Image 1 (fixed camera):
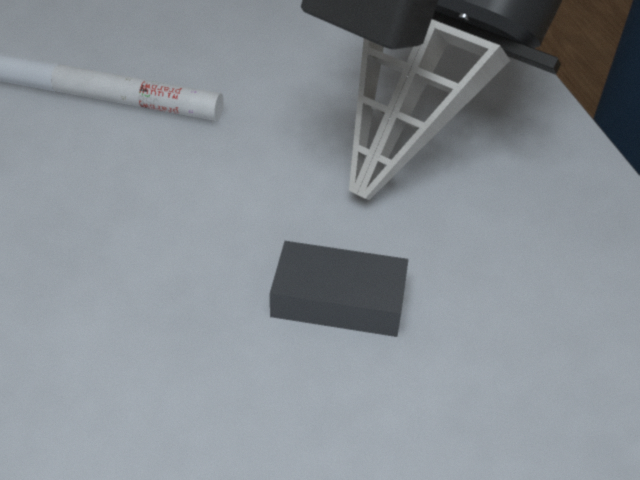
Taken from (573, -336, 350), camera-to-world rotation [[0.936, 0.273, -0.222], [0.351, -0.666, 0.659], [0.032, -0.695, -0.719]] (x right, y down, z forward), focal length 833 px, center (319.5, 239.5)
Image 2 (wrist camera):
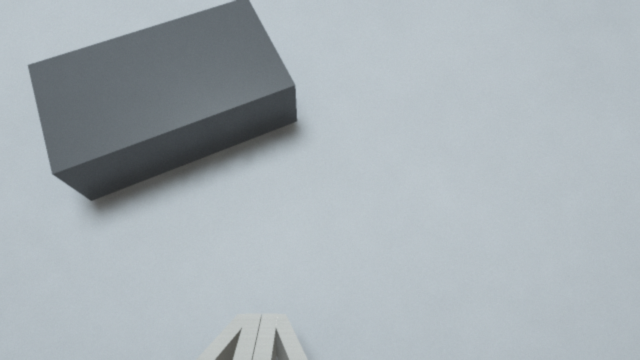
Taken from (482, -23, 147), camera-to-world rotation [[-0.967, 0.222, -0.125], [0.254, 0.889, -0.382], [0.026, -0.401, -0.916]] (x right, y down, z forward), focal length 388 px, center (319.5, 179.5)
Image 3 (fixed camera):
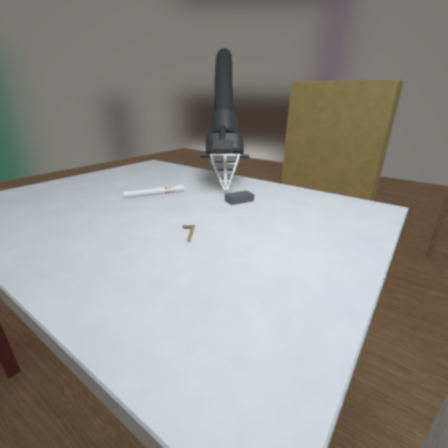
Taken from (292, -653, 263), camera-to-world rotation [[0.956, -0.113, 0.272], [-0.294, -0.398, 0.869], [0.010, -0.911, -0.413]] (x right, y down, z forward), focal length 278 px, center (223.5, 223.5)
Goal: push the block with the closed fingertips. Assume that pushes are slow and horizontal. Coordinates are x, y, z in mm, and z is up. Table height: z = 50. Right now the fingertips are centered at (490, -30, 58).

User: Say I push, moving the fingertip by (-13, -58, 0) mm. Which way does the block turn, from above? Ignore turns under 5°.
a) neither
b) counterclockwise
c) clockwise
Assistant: b
